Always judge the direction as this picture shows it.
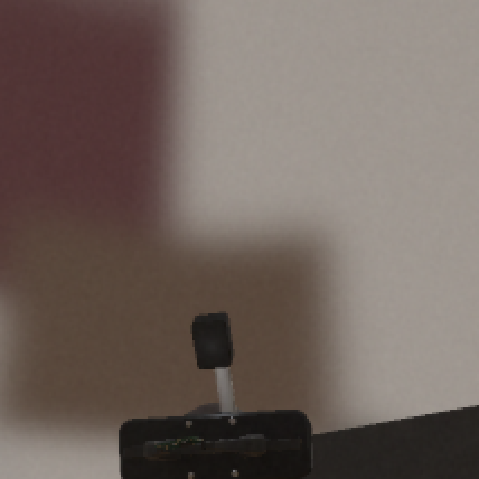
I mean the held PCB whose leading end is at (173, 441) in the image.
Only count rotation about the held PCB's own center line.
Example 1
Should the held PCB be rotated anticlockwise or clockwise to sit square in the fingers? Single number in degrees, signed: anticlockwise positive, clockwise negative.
-10

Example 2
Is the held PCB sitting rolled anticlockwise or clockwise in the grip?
Anticlockwise
